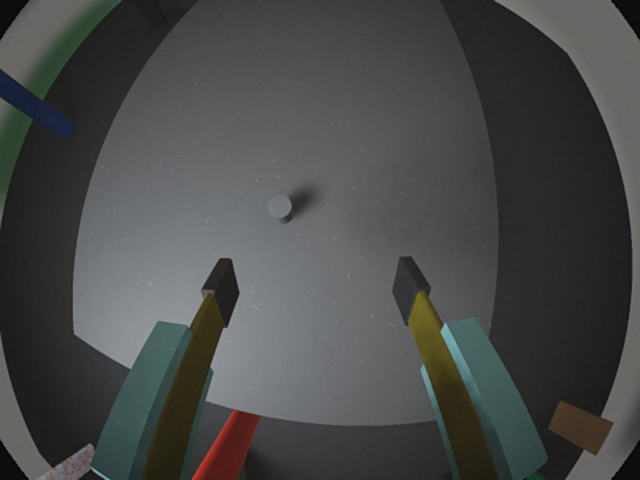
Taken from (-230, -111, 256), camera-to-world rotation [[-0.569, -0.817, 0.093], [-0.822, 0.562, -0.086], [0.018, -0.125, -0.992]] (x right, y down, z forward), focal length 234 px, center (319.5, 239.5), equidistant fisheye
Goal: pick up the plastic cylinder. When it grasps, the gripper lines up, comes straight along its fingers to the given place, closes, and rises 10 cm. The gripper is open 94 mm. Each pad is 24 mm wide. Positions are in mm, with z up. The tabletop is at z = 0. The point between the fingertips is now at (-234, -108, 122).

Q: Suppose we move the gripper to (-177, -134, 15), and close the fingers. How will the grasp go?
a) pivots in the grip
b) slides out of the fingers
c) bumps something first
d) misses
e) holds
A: e

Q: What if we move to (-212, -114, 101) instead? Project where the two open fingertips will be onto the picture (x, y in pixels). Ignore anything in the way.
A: (236, 245) and (374, 243)

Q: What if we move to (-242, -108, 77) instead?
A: (261, 284) and (382, 282)
